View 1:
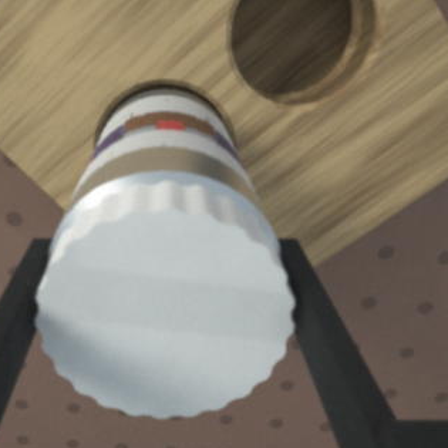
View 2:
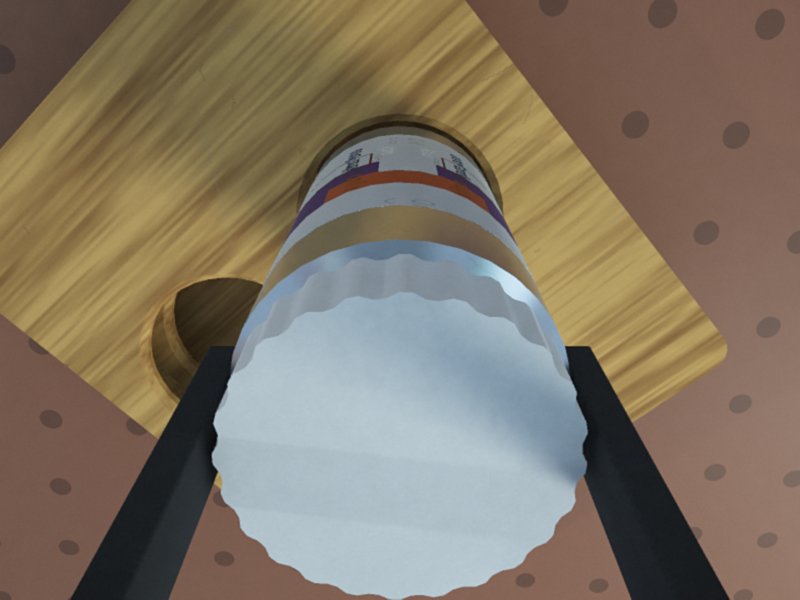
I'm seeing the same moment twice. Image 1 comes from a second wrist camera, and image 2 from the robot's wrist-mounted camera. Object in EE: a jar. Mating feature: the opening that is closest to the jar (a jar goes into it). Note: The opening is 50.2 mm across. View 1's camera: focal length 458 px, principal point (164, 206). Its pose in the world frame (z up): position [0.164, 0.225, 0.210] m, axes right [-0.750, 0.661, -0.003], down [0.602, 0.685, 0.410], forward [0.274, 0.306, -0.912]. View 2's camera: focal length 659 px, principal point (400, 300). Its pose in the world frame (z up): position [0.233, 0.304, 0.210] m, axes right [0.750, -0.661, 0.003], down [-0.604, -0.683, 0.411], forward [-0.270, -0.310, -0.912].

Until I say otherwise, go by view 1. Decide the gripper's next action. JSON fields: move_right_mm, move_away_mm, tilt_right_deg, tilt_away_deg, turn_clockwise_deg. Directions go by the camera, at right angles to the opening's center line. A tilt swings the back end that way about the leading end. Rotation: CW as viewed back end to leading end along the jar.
{"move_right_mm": 0.0, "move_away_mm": -0.3, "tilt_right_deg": 0, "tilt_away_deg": 0, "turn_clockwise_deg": 0}
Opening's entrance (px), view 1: (164, 152)
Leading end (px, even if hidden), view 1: (164, 153)
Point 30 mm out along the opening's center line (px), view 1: (164, 180)
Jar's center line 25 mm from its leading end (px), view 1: (164, 176)
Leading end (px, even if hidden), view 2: (399, 219)
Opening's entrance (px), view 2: (399, 219)
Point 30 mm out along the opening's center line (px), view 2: (400, 260)
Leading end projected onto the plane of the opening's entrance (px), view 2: (399, 218)
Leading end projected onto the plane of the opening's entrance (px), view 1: (164, 153)
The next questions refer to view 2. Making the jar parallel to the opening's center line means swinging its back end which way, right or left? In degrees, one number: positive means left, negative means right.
0
